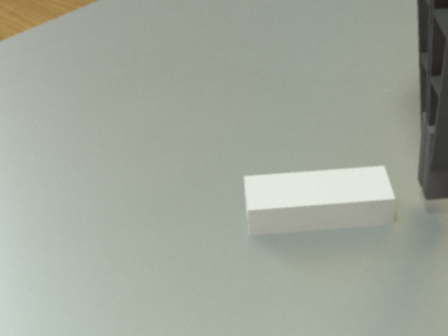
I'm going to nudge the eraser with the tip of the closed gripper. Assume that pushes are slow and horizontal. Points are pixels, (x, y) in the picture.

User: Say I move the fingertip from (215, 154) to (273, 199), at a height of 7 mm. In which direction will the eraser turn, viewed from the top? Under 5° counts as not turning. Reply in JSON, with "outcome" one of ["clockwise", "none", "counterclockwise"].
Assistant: {"outcome": "counterclockwise"}
